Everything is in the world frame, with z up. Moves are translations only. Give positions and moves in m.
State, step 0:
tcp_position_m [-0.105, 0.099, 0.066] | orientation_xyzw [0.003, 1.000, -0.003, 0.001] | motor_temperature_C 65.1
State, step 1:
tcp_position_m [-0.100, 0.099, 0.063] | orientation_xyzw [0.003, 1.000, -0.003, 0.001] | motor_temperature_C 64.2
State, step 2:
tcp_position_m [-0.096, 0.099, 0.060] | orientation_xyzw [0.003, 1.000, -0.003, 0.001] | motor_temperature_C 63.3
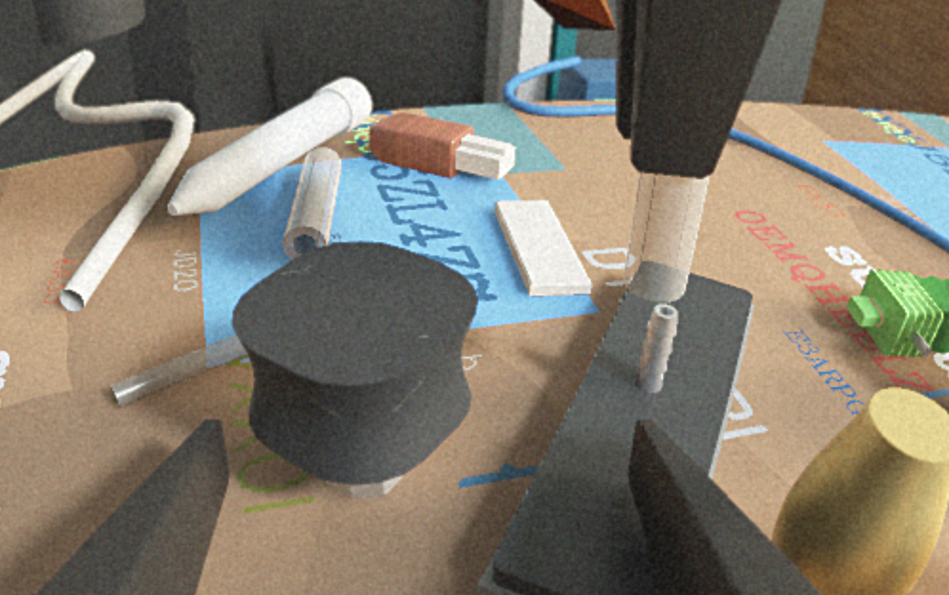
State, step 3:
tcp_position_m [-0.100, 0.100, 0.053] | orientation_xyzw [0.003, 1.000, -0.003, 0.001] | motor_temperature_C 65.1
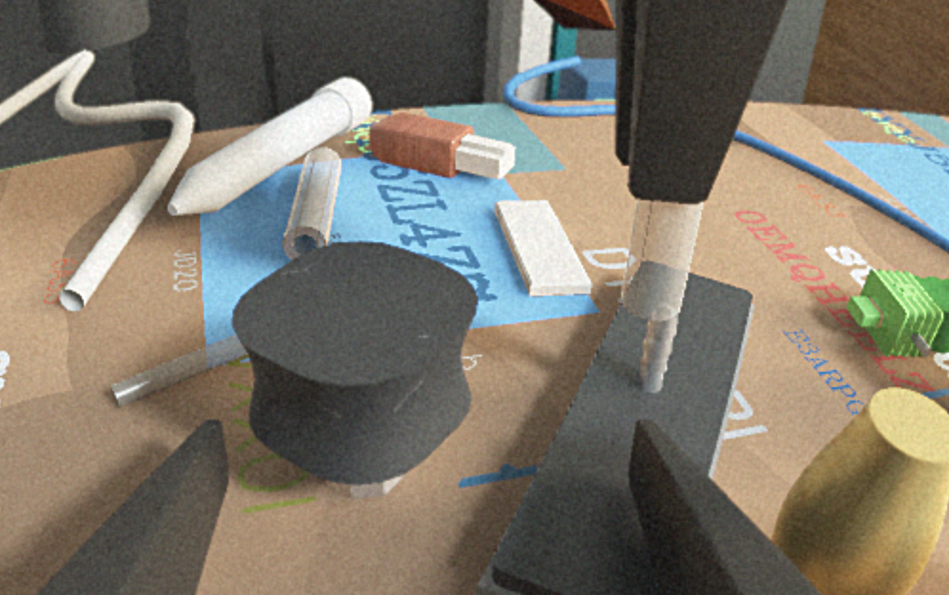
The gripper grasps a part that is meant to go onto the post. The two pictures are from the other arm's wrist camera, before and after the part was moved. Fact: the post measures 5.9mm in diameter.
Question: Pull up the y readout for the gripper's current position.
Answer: 0.100 m

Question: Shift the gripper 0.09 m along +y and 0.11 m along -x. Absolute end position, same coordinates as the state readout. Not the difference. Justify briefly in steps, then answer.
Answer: Now at [-0.100, 0.100, 0.053]
Move by [-0.110, 0.090, 0.000]
x: -0.100 - 0.110 = -0.210
y: 0.100 + 0.090 = 0.190
z: 0.053 + 0.000 = 0.053
Answer: [-0.210, 0.190, 0.053]

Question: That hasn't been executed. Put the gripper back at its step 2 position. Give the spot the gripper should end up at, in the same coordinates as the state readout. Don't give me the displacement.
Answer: [-0.096, 0.099, 0.060]
